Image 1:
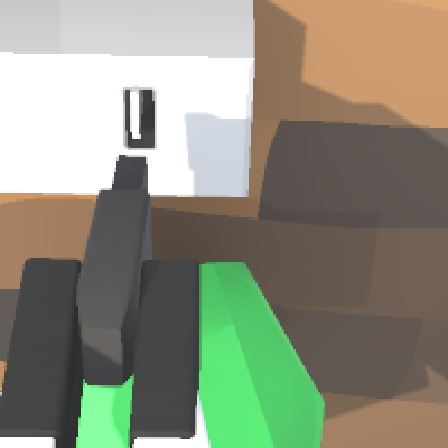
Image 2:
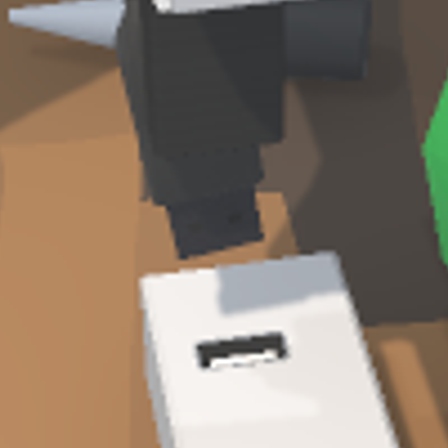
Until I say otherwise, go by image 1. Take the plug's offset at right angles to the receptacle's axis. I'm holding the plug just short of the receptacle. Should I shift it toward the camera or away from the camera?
I should shift it away from the camera.

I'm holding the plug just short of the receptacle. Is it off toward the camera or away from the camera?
It's off toward the camera.

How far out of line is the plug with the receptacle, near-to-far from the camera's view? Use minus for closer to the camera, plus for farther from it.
-2.9 mm

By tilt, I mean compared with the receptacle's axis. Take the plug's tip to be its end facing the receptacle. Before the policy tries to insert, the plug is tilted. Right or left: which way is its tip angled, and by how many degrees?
Right, 2.8 degrees

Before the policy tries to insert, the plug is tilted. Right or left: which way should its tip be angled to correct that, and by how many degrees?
Left, 2.8 degrees

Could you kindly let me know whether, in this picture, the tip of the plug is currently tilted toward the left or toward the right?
The tip is tilted toward the right.

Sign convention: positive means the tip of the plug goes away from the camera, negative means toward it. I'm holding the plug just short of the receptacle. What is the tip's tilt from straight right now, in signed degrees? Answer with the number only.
7.6

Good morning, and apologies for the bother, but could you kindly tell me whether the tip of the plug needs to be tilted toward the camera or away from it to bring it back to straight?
Toward

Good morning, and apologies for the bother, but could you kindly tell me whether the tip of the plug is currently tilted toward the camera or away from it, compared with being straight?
Away
